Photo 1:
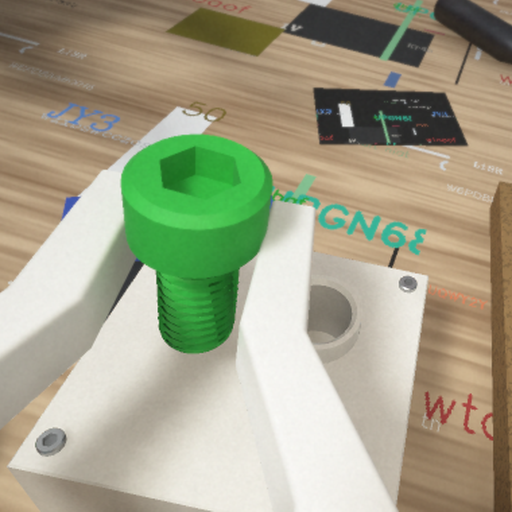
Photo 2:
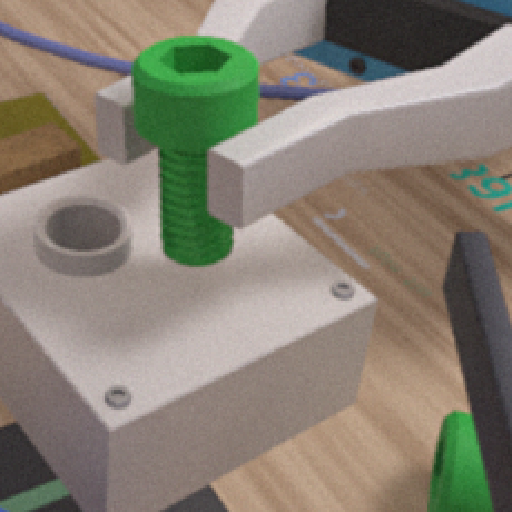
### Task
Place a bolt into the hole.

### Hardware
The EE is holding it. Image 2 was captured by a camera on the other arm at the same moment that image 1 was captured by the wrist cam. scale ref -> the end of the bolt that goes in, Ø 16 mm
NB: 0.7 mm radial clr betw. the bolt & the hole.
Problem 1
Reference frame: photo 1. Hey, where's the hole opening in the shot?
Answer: (317, 309)
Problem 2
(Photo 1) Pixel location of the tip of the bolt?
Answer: (197, 324)
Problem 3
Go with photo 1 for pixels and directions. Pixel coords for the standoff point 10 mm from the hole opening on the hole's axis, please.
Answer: (319, 284)
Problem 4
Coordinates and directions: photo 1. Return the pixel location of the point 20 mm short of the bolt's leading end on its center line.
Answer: (198, 265)
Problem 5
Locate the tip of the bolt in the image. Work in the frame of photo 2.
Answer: (196, 246)
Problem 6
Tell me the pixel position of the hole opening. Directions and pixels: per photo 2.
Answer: (83, 223)
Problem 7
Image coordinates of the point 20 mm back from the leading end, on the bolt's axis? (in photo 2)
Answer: (196, 166)
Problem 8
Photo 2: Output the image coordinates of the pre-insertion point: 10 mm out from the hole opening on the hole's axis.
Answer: (84, 187)
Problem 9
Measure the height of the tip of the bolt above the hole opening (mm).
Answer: 4.3
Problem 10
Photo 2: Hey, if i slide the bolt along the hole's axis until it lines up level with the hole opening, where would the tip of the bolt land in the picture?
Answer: (195, 262)
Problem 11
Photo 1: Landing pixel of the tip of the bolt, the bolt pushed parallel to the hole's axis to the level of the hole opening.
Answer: (199, 335)
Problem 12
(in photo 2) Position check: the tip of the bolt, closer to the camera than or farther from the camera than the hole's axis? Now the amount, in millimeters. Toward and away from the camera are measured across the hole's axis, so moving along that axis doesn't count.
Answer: 11.3 mm closer
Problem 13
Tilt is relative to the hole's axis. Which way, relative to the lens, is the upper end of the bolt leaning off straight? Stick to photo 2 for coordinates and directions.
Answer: Away from the lens
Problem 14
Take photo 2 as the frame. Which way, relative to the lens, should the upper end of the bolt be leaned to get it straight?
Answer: Toward the lens
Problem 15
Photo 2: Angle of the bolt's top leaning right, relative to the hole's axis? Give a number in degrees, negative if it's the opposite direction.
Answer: -4.5
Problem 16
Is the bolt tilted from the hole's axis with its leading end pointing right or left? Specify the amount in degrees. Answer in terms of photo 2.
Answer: 4.5 degrees right
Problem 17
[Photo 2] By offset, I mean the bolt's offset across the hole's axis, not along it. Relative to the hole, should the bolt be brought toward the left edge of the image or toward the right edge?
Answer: It should be brought toward the left edge.
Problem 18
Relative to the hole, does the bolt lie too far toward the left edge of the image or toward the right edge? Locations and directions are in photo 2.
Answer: It lies too far toward the right edge.
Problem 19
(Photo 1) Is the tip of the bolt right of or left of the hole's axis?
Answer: left
